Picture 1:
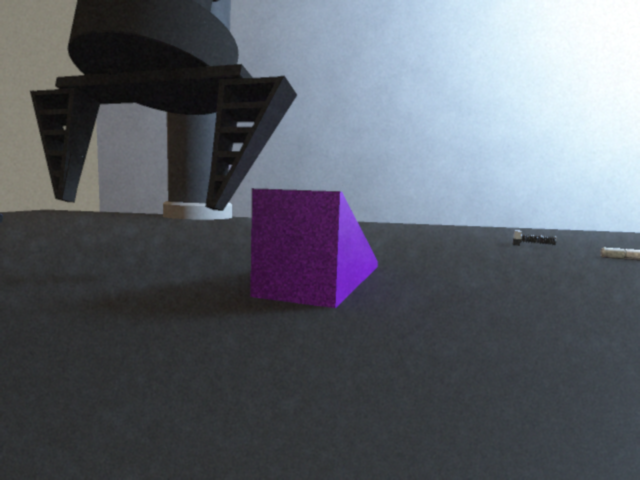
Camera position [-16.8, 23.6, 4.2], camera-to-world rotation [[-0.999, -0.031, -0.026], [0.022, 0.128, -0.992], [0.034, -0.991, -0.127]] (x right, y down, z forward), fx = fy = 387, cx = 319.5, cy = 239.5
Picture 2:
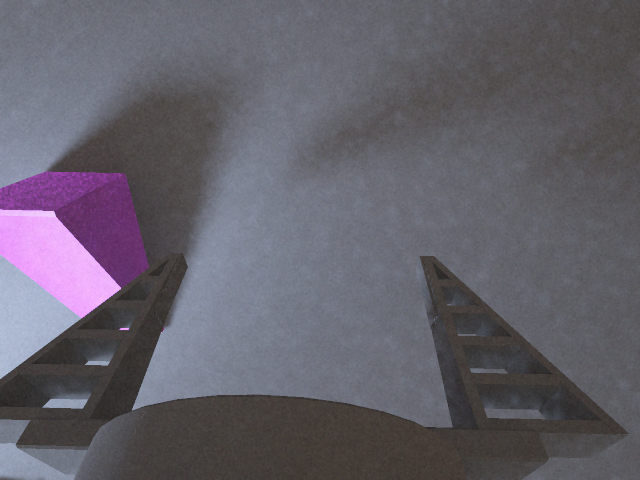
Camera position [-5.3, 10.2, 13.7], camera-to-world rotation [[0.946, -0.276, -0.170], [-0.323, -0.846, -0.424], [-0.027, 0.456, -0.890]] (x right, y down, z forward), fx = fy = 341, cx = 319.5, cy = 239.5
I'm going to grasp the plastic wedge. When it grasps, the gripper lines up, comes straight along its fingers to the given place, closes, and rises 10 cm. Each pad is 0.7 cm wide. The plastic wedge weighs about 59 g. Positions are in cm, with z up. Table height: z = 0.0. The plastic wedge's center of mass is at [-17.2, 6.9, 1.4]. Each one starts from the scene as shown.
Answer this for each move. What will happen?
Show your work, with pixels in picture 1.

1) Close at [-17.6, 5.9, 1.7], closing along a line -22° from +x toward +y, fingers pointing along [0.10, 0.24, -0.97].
Open fingertips: [246, 237] and [418, 251]
Their height above the table: 1.7 cm
Way in: clear.
The fingers overlap it by 0.7 cm from their tips.
Width at the pads: 3.3 cm
Once gripped, the pads press on it head-on.
Weight: about 59 g
Center of mass: [318, 253]
The pads can hold that.
Answer: It's held firmly, and lifts cleanly.

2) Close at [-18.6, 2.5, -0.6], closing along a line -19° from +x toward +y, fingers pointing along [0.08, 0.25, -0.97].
Open fingertips: [271, 269] and [417, 283]
Their height above the table: -0.6 cm
Way in: a finger hits the table at [274, 259].
Answer: A finger hits the table on the way in.
